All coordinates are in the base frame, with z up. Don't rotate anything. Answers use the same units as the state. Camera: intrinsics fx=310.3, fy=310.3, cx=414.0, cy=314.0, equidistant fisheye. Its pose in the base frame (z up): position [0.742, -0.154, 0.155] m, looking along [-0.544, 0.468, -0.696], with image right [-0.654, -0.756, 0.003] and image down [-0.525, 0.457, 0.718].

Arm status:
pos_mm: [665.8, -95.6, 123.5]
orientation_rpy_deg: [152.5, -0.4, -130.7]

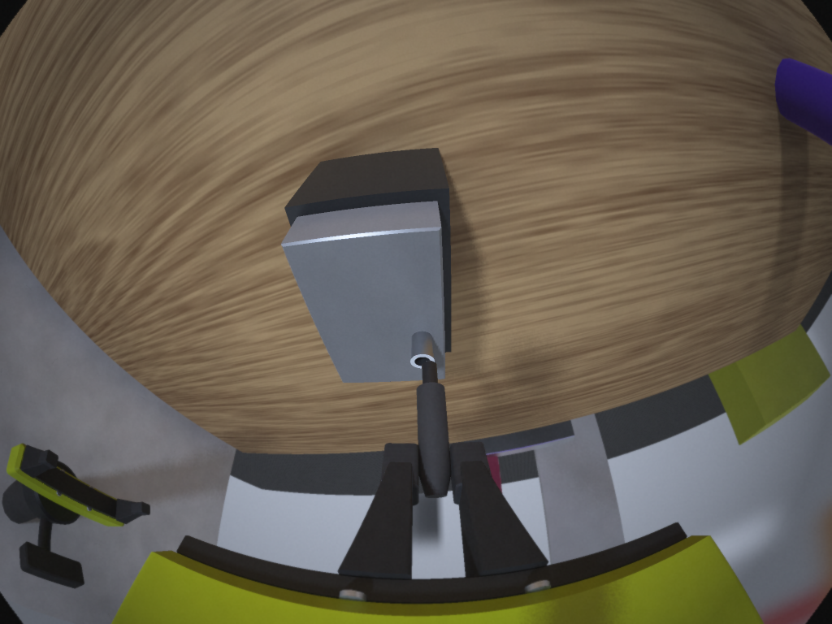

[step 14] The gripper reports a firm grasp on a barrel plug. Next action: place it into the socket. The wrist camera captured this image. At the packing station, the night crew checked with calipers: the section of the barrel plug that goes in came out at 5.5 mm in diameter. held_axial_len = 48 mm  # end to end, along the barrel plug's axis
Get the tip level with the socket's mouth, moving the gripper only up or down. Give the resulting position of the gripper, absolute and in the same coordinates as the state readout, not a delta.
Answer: [665.8, -95.6, 118.1]
